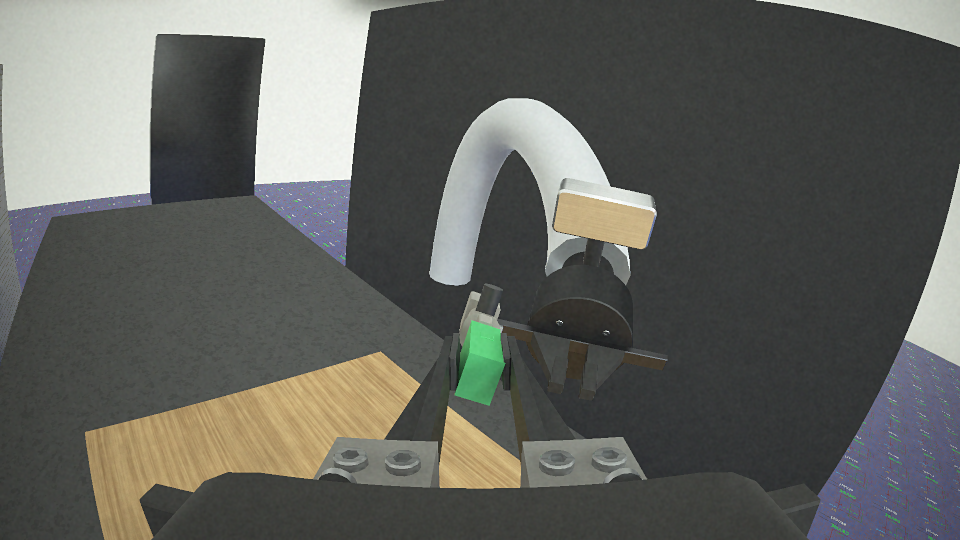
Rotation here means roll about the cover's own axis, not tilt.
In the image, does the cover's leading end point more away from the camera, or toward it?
Away
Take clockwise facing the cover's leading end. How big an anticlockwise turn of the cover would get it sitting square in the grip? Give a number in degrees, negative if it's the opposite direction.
-18
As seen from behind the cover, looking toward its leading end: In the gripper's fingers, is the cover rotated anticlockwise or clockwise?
Clockwise
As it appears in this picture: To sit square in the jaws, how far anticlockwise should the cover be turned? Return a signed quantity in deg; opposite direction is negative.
+18
